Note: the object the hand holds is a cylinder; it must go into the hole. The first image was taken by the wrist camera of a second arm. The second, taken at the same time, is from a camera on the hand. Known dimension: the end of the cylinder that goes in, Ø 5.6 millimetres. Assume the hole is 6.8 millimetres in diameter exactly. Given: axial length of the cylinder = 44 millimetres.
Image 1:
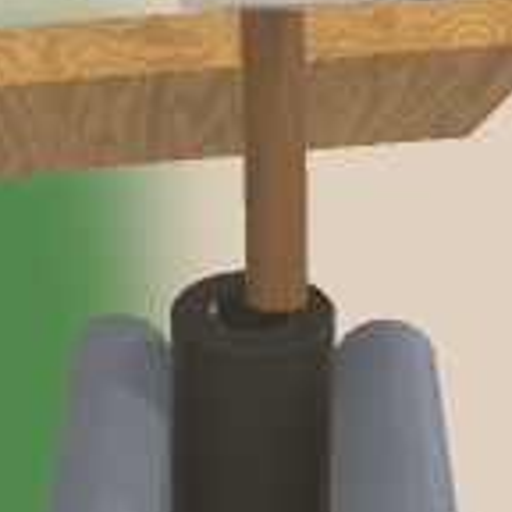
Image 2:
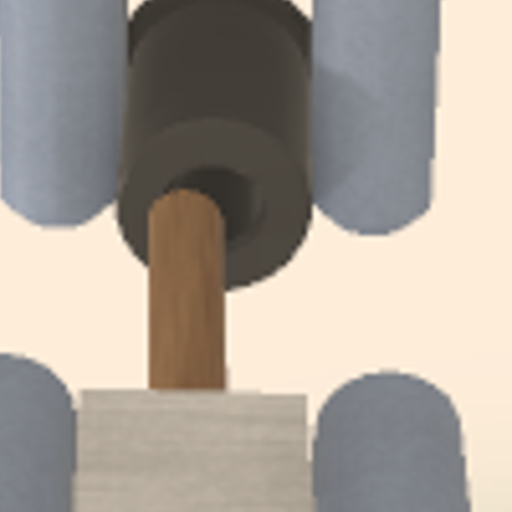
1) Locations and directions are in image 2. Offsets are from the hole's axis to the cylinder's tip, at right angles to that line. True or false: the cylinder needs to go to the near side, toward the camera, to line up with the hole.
True
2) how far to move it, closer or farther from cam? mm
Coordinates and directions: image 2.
closer, 0.9 mm
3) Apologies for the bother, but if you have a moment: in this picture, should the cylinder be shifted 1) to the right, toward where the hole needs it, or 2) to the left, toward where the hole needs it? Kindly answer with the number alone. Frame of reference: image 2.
1
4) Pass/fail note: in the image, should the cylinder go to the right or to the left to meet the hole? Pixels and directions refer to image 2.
To the right
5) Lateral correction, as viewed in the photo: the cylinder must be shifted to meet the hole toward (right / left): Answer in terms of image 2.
Right
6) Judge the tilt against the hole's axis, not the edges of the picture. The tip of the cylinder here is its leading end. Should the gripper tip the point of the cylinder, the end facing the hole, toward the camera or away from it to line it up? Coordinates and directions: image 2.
Away from it
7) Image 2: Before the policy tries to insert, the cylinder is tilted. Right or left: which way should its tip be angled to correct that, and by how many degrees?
Right, 2 degrees
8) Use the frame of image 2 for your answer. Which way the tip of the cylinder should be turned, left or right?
It should be turned to the right.
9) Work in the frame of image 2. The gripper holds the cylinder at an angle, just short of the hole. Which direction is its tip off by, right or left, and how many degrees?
Left, 2 degrees
